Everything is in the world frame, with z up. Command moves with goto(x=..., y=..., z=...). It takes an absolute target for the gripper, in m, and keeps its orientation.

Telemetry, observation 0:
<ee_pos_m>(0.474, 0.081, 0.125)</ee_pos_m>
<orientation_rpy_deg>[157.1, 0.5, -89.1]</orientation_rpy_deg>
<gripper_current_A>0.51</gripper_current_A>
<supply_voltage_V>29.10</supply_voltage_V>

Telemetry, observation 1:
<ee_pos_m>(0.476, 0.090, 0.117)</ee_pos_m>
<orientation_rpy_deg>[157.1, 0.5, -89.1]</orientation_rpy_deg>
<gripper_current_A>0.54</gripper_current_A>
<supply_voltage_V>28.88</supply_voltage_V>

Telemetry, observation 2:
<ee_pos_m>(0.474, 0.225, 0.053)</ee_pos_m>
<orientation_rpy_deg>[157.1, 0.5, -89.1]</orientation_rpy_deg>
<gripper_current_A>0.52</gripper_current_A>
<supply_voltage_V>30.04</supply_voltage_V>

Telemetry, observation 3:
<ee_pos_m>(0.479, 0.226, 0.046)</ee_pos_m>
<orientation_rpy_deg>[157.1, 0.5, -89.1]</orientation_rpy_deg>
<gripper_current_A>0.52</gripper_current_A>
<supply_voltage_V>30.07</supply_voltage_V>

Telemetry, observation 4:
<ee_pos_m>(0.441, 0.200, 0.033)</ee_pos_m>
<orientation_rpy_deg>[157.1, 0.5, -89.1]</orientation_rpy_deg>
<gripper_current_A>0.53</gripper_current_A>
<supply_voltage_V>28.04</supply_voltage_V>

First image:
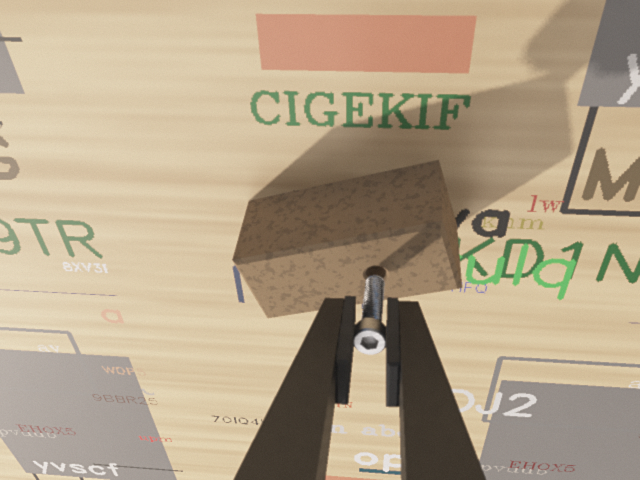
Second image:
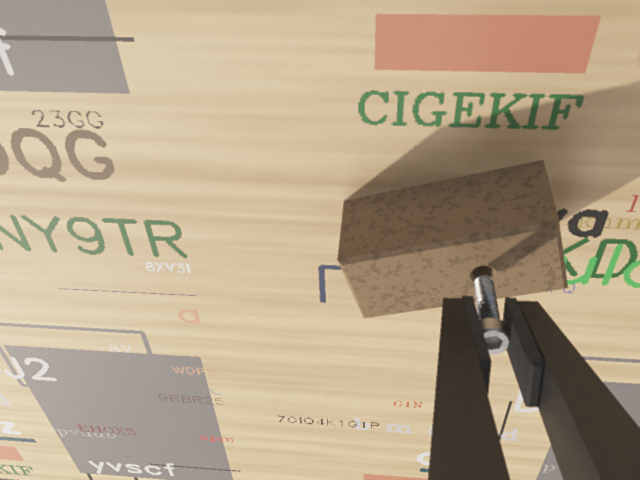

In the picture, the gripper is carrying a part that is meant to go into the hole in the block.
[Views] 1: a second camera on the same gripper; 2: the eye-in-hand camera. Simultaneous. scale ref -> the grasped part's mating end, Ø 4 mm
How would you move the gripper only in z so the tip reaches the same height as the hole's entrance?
goto(x=0.441, y=0.200, z=0.031)
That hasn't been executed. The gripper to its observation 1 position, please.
goto(x=0.476, y=0.090, z=0.117)
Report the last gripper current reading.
0.53 A
